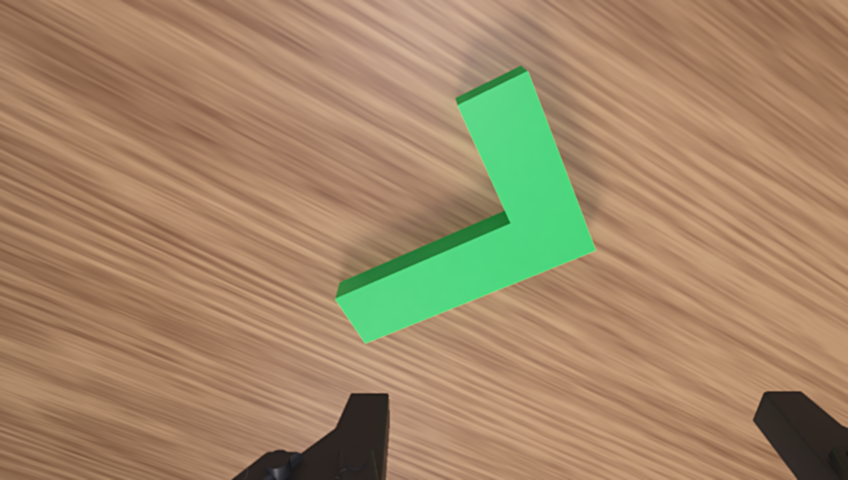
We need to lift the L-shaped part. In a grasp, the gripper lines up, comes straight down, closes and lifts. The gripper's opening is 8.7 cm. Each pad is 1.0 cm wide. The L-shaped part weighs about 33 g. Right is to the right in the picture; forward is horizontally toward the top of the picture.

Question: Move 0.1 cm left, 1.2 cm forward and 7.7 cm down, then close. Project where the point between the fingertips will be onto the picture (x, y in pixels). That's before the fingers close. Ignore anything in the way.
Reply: [517, 223]

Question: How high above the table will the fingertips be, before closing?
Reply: 0.3 cm

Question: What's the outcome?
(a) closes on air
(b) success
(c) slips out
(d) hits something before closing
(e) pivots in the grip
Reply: b

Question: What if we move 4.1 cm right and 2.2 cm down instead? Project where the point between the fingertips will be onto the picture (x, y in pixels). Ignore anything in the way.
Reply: [703, 348]

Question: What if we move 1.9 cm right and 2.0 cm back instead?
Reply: [636, 464]
